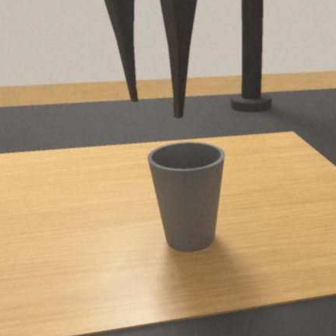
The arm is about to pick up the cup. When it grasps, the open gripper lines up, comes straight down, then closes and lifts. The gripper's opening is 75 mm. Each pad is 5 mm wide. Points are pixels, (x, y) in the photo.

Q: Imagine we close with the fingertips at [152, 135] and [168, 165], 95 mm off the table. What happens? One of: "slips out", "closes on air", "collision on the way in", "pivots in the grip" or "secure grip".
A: closes on air
